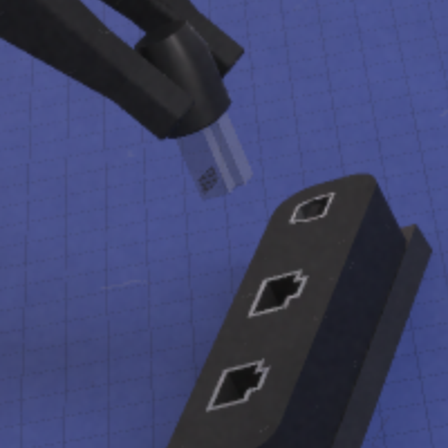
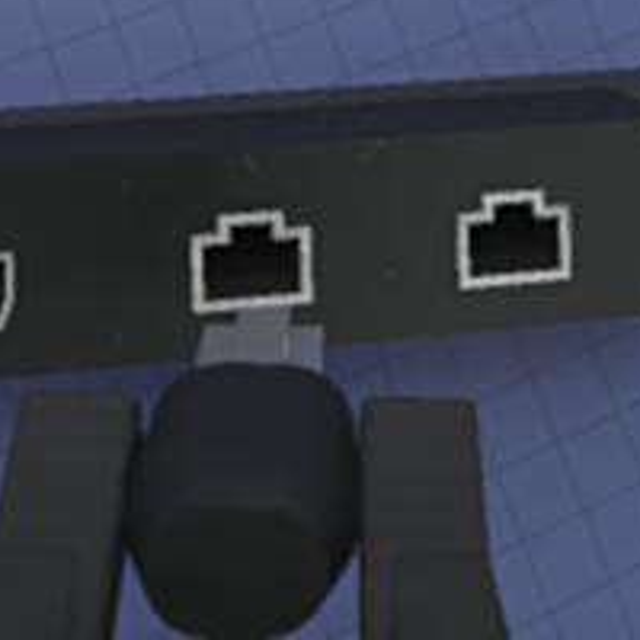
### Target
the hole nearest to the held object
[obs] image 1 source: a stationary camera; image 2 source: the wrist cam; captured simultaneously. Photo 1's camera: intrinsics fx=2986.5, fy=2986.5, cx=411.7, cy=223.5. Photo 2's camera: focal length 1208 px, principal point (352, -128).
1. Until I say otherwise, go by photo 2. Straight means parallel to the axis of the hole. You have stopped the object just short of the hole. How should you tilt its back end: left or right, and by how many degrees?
Right, 8°

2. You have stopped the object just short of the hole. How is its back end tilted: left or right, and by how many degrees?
Left, 8°

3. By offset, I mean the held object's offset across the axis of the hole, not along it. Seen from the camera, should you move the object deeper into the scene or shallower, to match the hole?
Deeper

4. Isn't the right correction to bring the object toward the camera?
No

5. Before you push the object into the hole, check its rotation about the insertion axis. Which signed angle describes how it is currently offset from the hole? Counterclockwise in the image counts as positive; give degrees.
-3°

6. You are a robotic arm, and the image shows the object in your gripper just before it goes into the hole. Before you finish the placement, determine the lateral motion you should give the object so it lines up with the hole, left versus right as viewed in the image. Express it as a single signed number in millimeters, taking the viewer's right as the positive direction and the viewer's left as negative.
+0.8 mm

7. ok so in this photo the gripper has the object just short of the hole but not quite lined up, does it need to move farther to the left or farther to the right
farther to the right

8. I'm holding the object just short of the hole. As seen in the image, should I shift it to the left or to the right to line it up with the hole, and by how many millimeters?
To the right, 0.8 mm
